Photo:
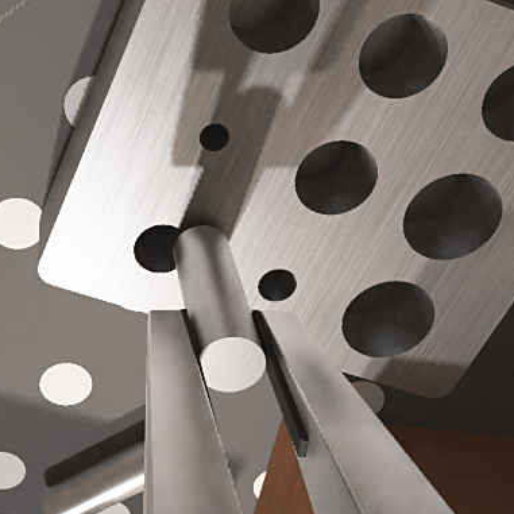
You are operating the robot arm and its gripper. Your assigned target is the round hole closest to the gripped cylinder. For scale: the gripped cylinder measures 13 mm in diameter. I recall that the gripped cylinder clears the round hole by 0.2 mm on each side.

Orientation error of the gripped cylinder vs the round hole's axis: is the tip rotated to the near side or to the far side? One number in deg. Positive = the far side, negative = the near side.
-1
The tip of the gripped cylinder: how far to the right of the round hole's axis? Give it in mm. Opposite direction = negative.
9
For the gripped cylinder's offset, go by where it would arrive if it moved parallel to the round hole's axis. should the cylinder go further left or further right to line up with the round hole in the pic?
further left
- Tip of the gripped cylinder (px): [201, 249]
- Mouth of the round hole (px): [161, 249]
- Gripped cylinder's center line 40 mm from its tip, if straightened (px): [234, 354]
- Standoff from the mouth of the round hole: 2 mm
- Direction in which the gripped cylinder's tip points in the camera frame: [0.02, -0.45, 0.89]
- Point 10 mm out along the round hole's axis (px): [166, 271]
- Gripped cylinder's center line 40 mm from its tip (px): [229, 357]
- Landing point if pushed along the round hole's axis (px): [199, 244]
